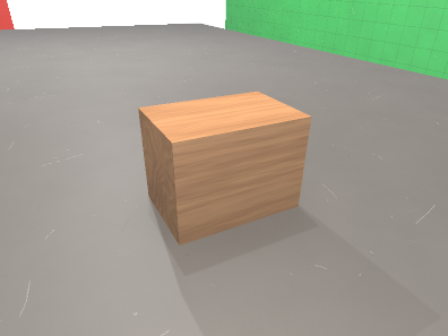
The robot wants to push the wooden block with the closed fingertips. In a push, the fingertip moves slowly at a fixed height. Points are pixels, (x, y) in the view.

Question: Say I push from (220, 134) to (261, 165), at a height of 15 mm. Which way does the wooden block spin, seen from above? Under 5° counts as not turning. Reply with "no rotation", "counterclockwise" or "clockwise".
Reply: clockwise
